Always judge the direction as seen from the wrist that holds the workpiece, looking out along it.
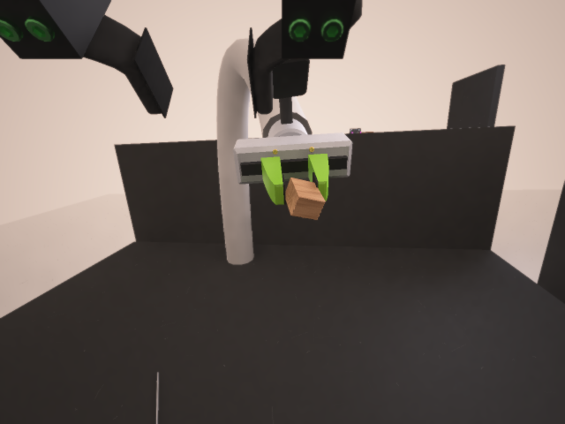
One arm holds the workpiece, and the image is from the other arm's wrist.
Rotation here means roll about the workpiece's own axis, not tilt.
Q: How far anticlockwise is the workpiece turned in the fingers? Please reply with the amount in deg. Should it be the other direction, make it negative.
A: 21

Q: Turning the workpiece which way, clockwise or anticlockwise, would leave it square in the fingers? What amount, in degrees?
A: 21° clockwise

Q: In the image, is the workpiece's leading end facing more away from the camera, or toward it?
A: toward
